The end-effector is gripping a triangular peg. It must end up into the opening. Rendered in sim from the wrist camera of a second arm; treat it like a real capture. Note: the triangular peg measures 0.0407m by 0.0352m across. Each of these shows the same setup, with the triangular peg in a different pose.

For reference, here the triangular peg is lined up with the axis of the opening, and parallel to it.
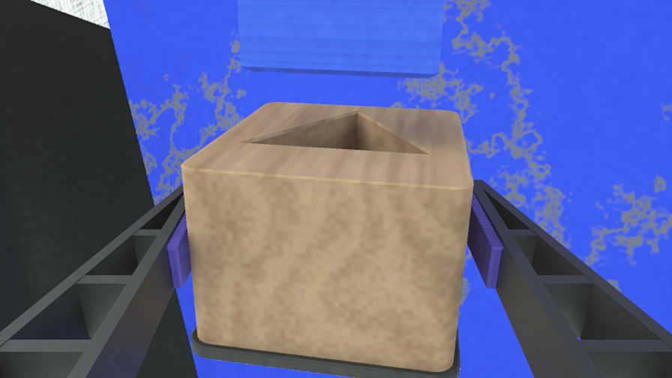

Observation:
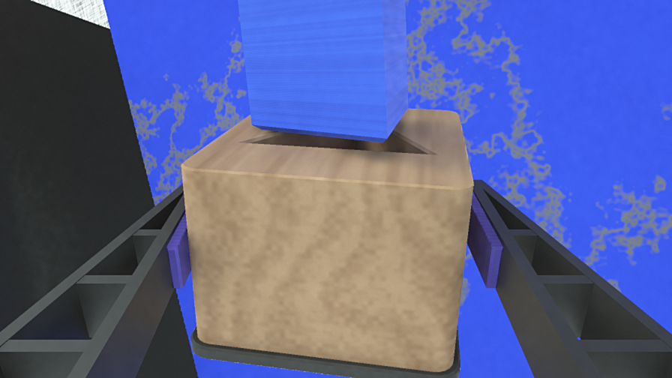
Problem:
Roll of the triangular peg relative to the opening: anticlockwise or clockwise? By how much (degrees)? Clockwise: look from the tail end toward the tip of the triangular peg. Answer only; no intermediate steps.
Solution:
Clockwise, 33 deg

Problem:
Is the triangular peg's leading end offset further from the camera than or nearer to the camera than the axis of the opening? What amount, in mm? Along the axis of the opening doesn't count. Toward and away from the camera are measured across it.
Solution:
Nearer, 2.6 mm

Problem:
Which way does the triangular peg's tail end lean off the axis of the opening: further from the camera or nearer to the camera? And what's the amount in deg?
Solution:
Further, 5 deg

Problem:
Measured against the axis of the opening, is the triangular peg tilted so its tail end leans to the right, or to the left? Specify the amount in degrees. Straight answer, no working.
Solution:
Left, 5 deg
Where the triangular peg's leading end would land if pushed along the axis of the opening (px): (347, 136)
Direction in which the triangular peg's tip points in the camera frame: [0.07, 0.96, 0.27]
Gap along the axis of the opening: 2.2 mm

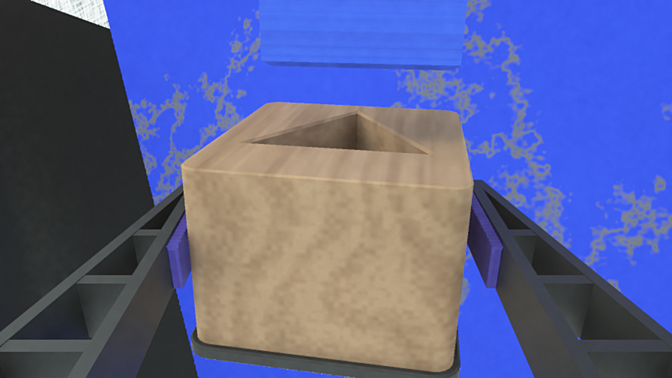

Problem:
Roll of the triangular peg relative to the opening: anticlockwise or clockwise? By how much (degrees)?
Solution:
Anticlockwise, 5 deg

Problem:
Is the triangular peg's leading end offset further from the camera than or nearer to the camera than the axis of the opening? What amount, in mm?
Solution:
Further, 1.1 mm

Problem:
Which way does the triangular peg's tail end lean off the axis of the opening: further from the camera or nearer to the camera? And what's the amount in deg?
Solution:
0 deg

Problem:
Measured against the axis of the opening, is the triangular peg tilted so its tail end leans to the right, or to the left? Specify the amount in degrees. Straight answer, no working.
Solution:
0 deg
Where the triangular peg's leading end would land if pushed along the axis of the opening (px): (359, 132)
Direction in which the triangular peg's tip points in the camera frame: [-0.01, 0.93, 0.36]
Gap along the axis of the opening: 16.5 mm

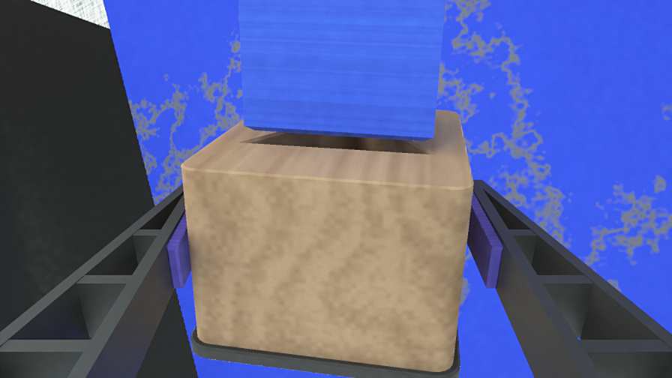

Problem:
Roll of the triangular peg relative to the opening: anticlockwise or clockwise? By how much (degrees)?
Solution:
0 deg

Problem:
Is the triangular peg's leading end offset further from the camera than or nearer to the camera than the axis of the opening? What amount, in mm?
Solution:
Further, 0.1 mm

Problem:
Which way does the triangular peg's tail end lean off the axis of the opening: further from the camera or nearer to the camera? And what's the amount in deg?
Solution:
0 deg

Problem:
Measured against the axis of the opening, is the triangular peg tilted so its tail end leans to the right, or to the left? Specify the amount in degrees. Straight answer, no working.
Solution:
0 deg
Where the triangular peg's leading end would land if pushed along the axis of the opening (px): (344, 133)
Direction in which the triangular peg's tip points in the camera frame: [-0.02, 0.93, 0.36]
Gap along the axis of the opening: 2.3 mm

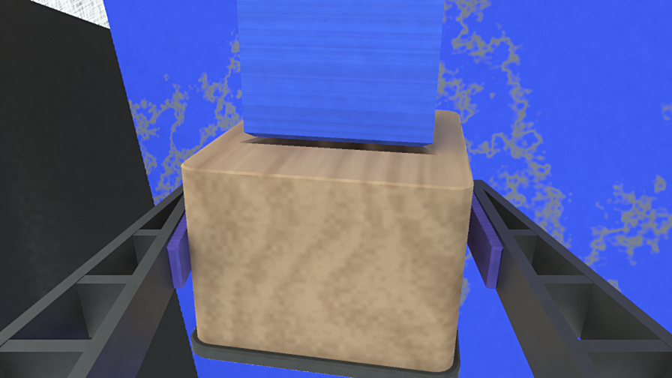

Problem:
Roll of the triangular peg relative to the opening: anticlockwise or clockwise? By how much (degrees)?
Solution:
0 deg

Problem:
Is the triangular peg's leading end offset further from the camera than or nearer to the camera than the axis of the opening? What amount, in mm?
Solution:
0.0 mm

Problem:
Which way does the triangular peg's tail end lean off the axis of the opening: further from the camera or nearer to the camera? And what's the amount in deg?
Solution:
0 deg

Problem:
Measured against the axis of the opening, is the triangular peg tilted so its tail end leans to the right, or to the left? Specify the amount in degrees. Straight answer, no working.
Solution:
0 deg
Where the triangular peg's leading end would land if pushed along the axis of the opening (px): (343, 133)
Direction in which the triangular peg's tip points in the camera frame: [-0.01, 0.93, 0.37]
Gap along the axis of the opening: 1.1 mm

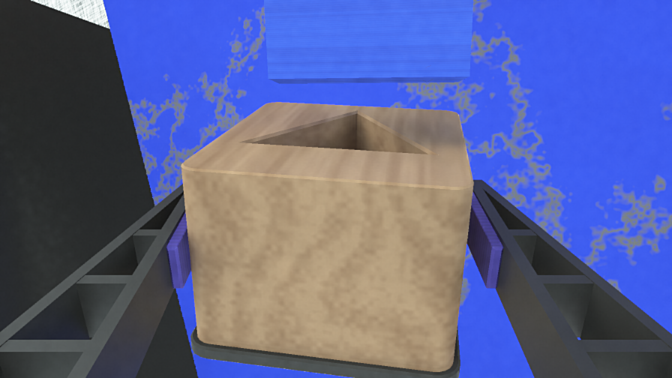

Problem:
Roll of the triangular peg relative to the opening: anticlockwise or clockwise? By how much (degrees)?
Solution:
Anticlockwise, 2 deg

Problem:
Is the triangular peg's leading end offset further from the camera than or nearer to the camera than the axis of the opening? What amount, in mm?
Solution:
Nearer, 0.9 mm

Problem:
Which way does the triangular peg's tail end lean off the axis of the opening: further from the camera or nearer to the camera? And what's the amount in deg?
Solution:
Further, 5 deg

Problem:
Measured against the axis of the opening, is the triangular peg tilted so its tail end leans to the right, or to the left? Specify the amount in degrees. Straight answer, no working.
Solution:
Left, 2 deg
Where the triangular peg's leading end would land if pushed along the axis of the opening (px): (368, 135)
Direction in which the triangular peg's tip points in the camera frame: [0.02, 0.96, 0.28]
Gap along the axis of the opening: 13.0 mm

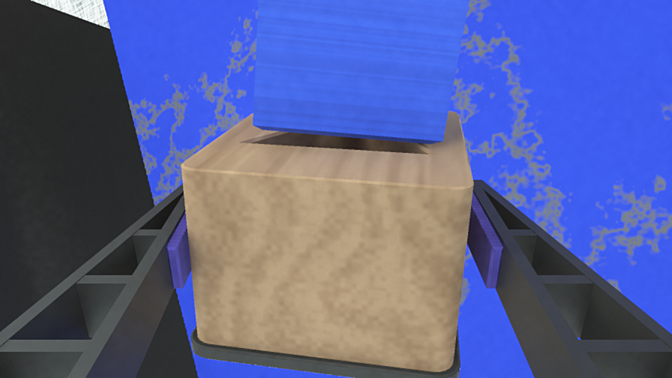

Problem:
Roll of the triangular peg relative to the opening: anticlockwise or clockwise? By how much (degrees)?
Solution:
Anticlockwise, 13 deg

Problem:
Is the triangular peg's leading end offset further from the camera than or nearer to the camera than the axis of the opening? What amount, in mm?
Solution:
Further, 0.1 mm

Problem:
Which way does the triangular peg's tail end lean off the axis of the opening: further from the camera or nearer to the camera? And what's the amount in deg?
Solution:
Nearer, 1 deg

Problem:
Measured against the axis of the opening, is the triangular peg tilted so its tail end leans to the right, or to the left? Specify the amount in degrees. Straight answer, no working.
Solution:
Right, 5 deg
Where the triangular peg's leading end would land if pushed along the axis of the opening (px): (344, 133)
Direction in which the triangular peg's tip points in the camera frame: [-0.10, 0.92, 0.37]
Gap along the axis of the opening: 2.3 mm

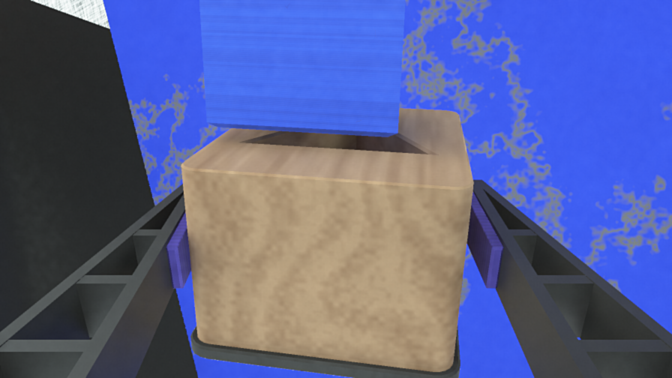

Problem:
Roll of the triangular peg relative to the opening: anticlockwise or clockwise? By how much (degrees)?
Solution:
0 deg

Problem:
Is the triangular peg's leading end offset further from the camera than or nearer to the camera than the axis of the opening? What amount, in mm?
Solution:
Nearer, 1.6 mm

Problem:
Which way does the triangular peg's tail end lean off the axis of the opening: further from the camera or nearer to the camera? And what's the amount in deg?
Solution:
Further, 2 deg

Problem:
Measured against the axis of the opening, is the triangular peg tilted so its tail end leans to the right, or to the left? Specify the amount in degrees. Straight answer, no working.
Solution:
0 deg
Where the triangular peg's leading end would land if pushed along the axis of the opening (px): (311, 134)
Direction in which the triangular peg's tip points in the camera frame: [-0.02, 0.95, 0.32]
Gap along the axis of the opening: 3.0 mm
